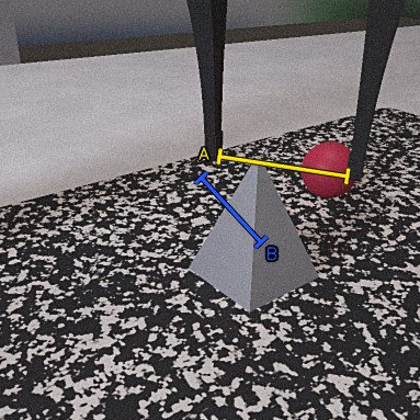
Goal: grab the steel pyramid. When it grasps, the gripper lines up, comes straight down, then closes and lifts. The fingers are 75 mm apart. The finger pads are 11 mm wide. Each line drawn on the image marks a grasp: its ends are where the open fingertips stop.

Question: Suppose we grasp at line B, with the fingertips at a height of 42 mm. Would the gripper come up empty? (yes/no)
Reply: yes
